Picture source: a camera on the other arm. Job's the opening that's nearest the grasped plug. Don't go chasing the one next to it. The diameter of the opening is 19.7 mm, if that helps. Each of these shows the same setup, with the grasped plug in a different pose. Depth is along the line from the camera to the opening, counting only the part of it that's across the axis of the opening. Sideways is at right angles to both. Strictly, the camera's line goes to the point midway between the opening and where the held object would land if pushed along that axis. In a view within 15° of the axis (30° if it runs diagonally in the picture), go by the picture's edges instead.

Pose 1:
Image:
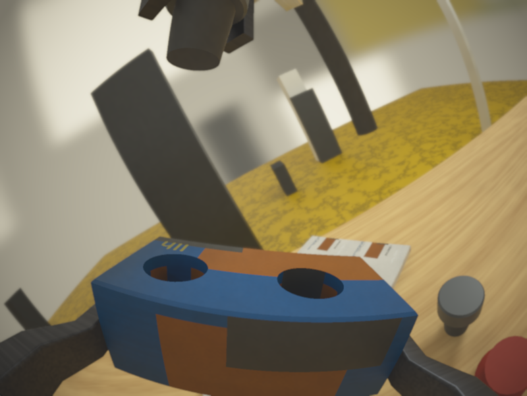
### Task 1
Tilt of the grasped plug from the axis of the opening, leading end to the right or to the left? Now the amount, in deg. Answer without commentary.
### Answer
0 degrees
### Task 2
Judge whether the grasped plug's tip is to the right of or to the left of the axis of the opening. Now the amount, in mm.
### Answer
0 mm
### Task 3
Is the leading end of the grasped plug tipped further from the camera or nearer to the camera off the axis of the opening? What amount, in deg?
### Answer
0 degrees

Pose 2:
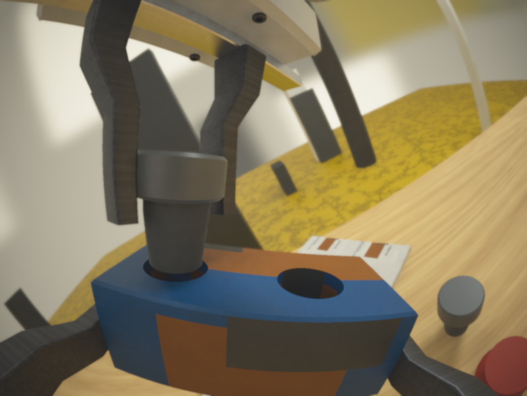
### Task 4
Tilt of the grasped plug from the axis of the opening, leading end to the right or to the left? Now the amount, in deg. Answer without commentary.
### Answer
0 degrees
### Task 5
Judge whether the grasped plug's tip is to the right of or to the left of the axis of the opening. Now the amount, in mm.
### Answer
0 mm
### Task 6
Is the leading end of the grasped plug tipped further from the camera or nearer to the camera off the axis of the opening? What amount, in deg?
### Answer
0 degrees
